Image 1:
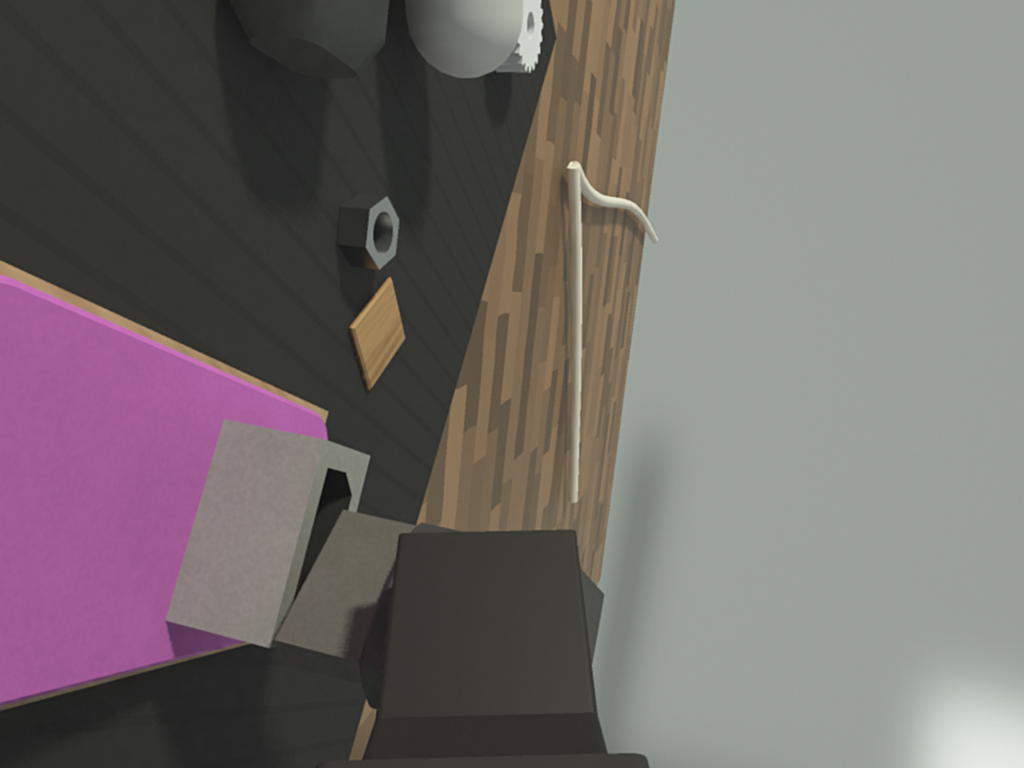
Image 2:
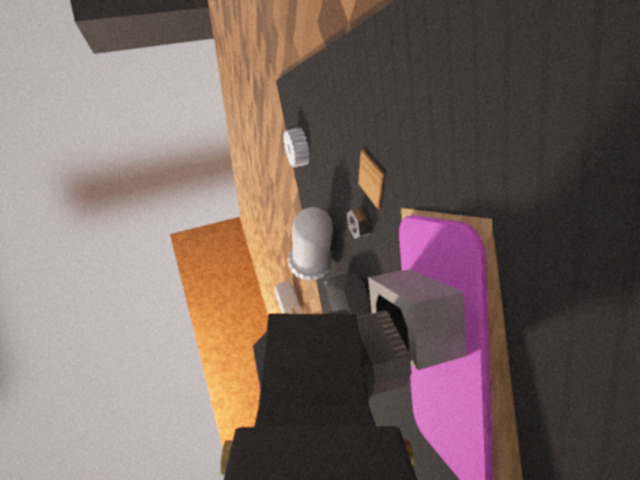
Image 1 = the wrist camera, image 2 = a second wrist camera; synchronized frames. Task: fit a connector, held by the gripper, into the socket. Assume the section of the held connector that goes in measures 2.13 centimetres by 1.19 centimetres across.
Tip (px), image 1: (318, 591)
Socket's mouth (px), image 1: (325, 541)
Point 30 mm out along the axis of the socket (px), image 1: (513, 584)
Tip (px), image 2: (394, 342)
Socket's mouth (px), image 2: (390, 318)
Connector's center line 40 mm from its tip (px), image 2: (260, 378)
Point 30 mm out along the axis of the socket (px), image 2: (298, 341)
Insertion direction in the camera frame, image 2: [0.95, -0.16, 0.25]
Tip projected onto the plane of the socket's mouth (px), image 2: (402, 340)
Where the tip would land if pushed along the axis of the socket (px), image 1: (301, 587)

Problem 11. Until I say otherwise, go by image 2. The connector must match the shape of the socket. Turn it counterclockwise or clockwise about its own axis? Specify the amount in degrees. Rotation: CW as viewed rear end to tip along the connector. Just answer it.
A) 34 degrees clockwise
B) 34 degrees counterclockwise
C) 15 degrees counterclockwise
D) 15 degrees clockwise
B

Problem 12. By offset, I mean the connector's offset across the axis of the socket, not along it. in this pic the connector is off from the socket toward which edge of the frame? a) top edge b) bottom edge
b

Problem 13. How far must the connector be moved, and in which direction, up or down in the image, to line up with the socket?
7.0 mm up

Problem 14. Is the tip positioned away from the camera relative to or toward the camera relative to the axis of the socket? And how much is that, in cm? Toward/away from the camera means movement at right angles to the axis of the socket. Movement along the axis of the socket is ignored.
Toward, 0.40 cm

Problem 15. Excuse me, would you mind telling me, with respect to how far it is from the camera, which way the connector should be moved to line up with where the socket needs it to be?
Farther from the camera

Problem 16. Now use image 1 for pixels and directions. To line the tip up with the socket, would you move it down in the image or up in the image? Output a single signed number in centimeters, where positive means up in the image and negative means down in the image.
0.73

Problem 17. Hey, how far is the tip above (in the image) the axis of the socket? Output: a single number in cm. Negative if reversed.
-0.73
